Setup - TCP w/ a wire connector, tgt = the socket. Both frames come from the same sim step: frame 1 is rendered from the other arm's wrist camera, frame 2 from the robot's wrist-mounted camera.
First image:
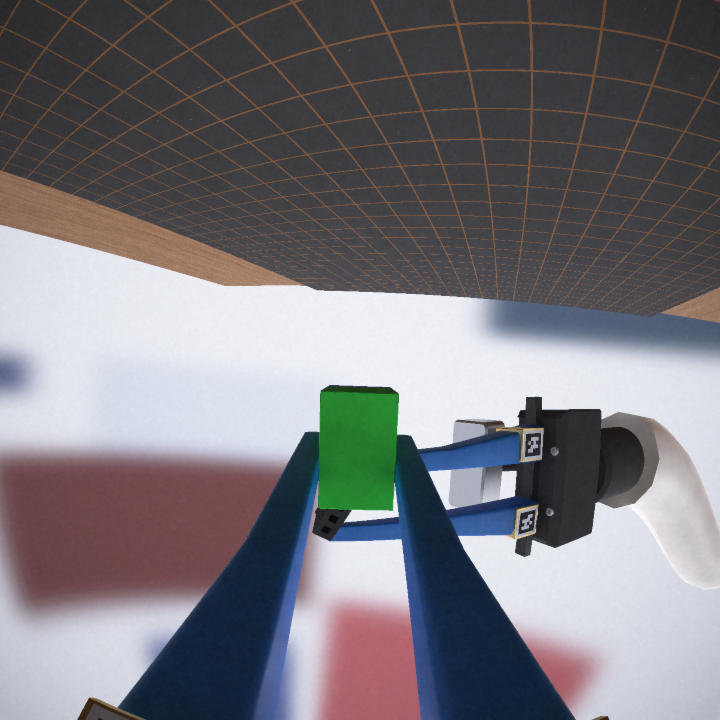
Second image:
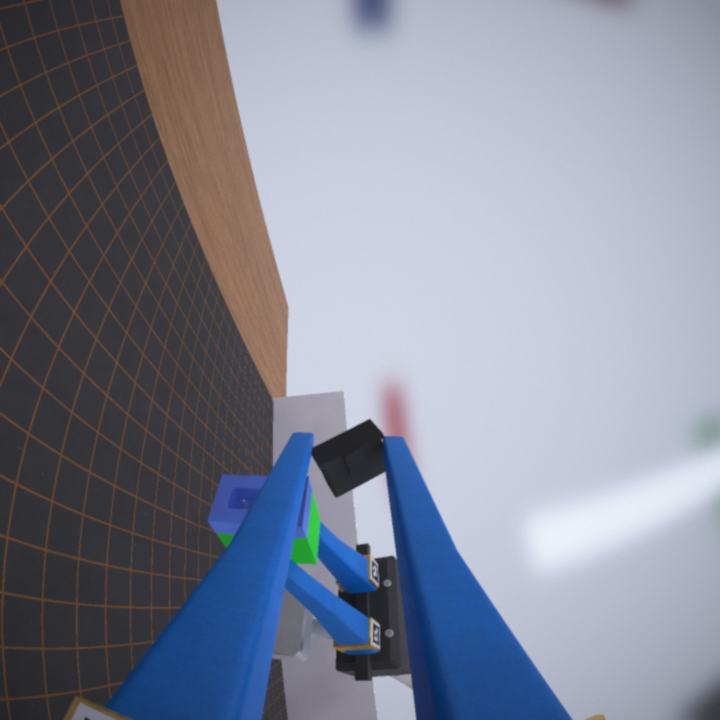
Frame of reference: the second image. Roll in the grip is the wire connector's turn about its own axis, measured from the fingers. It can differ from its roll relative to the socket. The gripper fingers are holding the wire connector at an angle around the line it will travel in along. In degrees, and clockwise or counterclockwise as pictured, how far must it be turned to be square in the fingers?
27 degrees, clockwise
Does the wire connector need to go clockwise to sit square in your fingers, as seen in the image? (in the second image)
Yes
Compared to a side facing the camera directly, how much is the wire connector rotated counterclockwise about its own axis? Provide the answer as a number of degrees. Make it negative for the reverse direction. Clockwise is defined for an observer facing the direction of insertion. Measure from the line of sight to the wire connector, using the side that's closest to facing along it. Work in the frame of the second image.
12
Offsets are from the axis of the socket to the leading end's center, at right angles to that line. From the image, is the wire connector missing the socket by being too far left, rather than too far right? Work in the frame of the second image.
No
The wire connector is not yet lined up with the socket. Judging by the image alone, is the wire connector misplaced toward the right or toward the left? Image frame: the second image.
Toward the right
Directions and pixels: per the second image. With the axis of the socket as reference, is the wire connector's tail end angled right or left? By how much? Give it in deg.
8 degrees left
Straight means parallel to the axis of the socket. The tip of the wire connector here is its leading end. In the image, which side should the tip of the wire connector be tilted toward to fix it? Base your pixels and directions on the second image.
Left
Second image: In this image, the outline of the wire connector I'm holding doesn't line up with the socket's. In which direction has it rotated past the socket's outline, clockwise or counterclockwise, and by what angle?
Counterclockwise, 27°.
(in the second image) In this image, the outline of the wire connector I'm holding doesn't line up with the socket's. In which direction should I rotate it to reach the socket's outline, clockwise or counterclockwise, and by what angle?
Clockwise, 27°.
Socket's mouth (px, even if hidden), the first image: (358, 433)
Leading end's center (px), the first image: (333, 519)
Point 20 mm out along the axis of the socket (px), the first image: (358, 424)
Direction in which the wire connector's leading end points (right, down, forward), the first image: [-0.01, 0.13, -0.99]
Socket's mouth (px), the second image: (258, 499)
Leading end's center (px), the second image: (357, 476)
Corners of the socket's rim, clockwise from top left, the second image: (233, 487), (290, 489), (286, 510), (227, 508)
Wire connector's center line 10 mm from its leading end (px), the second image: (351, 458)
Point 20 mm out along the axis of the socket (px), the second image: (242, 462)
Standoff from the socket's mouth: 2.1 mm
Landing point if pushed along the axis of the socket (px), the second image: (358, 480)
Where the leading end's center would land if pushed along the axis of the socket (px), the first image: (332, 521)
